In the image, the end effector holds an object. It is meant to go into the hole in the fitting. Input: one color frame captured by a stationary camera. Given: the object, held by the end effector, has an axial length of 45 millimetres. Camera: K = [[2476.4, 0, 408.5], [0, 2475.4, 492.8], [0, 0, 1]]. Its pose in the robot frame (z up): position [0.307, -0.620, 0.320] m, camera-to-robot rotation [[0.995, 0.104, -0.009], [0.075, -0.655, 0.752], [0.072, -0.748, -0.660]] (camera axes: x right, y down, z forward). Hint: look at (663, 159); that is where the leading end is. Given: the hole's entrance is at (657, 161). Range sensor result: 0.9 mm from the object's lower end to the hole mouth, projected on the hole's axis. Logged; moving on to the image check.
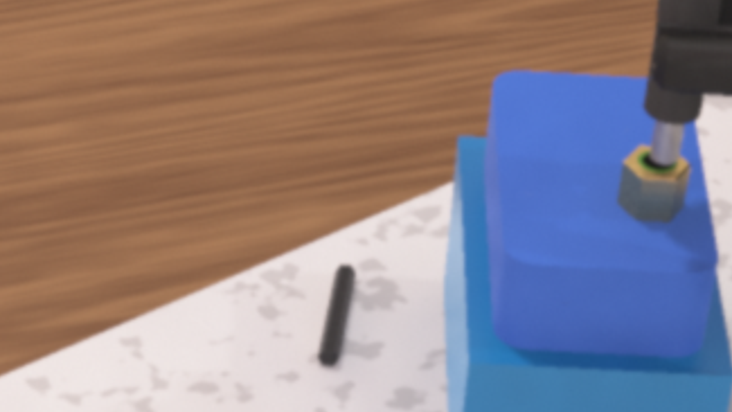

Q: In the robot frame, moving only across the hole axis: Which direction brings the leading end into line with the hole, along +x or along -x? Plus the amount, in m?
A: -x, 0.0010 m

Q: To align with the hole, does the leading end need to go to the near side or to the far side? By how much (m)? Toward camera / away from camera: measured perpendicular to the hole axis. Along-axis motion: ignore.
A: Far side, 0.0004 m

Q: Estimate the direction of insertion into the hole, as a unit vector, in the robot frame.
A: [0.00, 0.00, -1.00]

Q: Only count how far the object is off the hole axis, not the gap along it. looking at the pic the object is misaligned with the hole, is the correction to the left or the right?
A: to the left

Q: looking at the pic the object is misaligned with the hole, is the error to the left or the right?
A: to the right

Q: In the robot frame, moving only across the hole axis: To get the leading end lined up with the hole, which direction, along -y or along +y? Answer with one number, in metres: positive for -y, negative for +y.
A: -0.0005

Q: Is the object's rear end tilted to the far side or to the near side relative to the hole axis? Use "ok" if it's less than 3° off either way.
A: ok

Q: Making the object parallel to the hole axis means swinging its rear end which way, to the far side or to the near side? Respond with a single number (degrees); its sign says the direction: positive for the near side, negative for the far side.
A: 0

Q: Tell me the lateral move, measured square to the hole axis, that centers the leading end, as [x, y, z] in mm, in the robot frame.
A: [-1.0, 0.5, 0.0]

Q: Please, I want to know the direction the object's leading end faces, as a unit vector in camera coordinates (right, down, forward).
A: [-0.07, 0.75, 0.66]

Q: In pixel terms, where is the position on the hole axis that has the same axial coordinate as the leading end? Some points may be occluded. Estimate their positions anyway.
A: (658, 157)

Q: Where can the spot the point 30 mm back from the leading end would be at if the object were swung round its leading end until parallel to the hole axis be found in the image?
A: (687, 17)

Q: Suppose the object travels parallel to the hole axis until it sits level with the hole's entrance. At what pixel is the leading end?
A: (663, 163)
